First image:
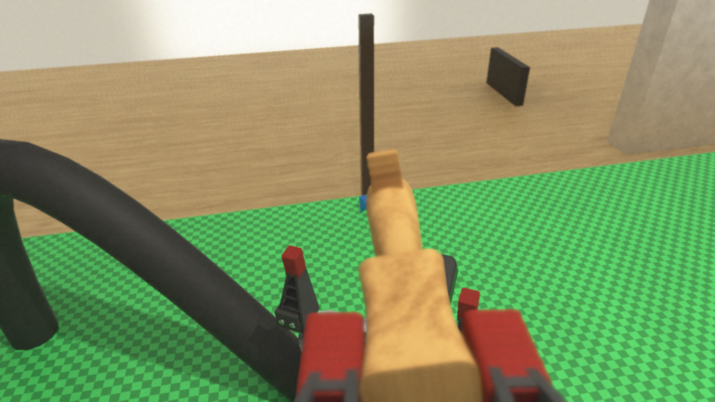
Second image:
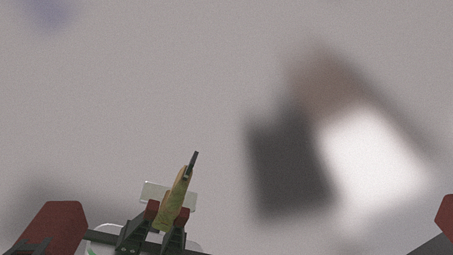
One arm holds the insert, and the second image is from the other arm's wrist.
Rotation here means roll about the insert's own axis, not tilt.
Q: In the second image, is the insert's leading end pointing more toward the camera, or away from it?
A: toward
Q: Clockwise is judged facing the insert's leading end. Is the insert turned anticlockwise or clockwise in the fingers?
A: clockwise
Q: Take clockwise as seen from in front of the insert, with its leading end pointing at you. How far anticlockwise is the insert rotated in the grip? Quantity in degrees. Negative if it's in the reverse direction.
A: -9
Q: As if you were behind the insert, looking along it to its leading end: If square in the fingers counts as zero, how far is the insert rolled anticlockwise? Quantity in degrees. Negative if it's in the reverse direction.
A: 9
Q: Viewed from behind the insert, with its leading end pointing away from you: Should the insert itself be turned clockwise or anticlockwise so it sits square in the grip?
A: clockwise
